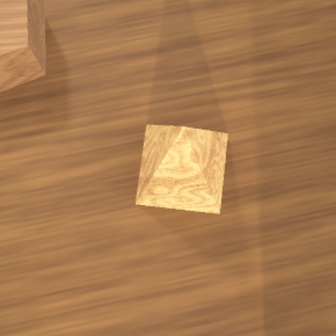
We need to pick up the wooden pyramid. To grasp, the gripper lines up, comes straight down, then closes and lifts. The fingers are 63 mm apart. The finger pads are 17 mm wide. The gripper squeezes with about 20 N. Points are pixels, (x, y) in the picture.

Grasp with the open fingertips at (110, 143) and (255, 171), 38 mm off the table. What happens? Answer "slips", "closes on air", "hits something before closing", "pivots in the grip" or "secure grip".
secure grip
